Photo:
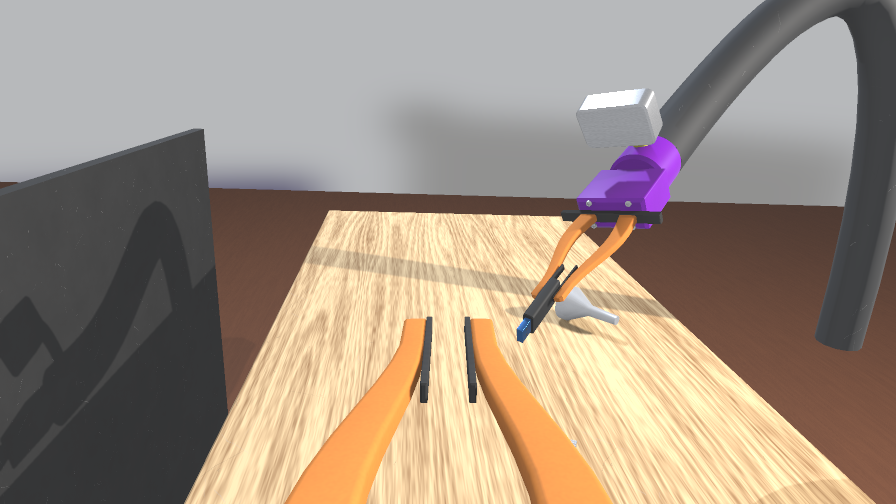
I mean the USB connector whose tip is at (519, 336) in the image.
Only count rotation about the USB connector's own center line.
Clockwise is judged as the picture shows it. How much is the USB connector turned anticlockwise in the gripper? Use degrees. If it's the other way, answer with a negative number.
-18
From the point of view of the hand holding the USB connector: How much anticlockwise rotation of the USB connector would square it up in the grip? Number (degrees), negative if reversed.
-18
